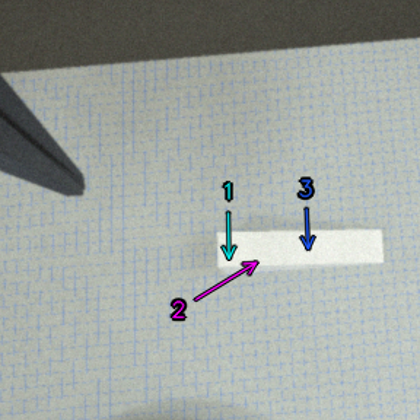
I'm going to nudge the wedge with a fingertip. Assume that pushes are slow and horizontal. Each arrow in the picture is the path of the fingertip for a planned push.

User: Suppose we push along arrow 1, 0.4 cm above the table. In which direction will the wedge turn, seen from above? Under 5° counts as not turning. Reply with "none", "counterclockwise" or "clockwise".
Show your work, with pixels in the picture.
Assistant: The push goes from (228, 212) to (229, 258).
In the picture, it goes mostly down.
The center of mass is at (283, 250).
The push's line passes left of the center of mass.
Pushing down, left of the center of mass, turns it counterclockwise.
Answer: counterclockwise
